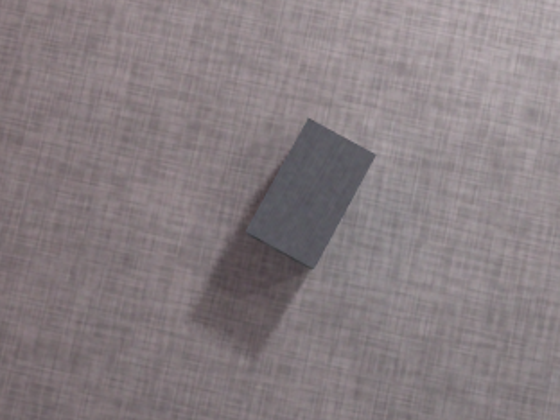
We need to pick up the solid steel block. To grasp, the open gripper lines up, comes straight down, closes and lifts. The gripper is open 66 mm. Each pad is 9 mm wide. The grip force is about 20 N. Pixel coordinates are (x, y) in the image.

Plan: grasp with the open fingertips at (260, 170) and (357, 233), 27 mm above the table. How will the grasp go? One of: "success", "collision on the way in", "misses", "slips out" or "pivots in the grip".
success
